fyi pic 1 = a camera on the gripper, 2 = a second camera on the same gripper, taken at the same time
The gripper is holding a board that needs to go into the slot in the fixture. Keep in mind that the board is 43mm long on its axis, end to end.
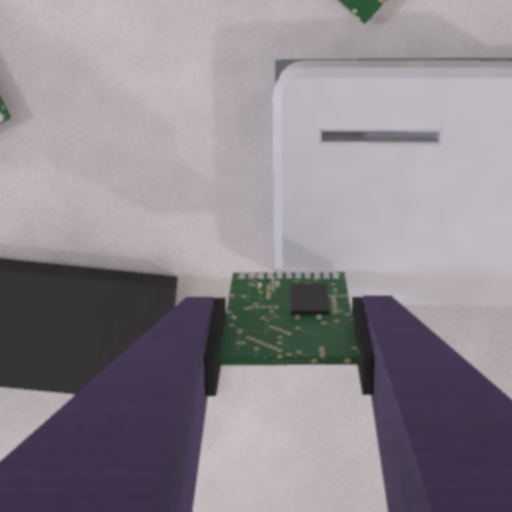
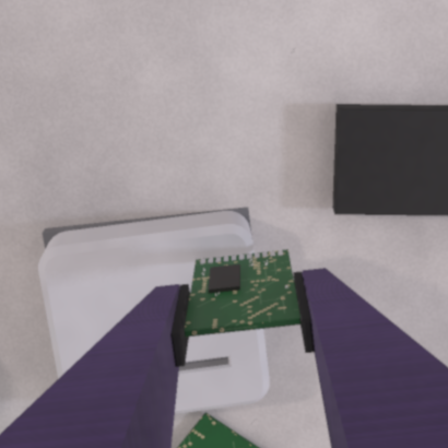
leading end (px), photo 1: [288, 275]
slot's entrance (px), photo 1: [380, 137]
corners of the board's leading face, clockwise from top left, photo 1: [232, 272], [344, 271], [344, 278], [232, 279]
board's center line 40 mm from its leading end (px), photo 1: [289, 353]
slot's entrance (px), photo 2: [183, 367]
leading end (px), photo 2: [242, 257]
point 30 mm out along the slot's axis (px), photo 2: [181, 428]
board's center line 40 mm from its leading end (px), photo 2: [242, 320]
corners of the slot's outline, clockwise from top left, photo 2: [136, 369], [228, 357], [229, 365], [138, 377]
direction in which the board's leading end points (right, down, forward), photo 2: [0.00, -0.22, 0.98]
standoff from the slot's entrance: 2.6 mm
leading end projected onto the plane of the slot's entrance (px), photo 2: [241, 253]
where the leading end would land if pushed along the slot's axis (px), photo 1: [289, 271]

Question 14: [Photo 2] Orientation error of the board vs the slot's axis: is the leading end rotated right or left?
right

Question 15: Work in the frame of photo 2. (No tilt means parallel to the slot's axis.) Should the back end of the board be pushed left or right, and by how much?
Right, 3°

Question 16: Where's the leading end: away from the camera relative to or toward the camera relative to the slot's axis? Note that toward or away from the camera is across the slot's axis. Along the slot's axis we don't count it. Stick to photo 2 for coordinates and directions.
toward

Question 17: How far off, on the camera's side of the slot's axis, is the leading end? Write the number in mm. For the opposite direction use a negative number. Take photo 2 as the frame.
+31.4

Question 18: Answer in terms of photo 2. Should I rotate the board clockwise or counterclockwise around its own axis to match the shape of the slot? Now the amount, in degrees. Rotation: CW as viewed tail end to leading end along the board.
0 degrees

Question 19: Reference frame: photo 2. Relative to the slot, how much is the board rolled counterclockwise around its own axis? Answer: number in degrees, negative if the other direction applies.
0

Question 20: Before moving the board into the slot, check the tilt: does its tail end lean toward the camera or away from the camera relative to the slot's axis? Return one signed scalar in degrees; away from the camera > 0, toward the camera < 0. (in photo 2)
0

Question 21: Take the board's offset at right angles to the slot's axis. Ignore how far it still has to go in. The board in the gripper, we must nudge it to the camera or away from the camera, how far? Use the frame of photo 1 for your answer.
To the camera, 30.5 mm.

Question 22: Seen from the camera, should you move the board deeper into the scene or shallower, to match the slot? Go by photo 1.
Shallower
